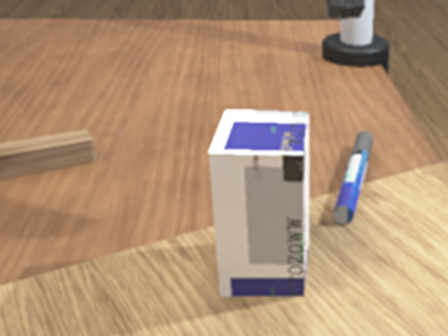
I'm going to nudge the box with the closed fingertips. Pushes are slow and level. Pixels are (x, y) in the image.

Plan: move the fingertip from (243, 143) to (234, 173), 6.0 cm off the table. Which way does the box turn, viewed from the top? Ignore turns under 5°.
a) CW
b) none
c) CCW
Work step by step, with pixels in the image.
In the image, it goes mostly down.
The center of mass is at (264, 202). Projected to the push's height, it's at (264, 188).
The push's line passes left of the center of mass.
Pushing down, left of the center of mass, turns it counterclockwise.
Answer: c
